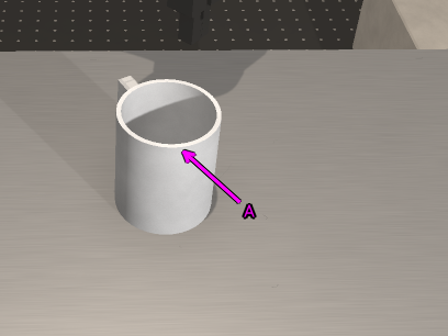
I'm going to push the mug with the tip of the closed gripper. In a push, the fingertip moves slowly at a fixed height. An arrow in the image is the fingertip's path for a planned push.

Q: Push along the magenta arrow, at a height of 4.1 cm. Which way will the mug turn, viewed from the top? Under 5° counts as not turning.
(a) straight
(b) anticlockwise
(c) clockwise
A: b
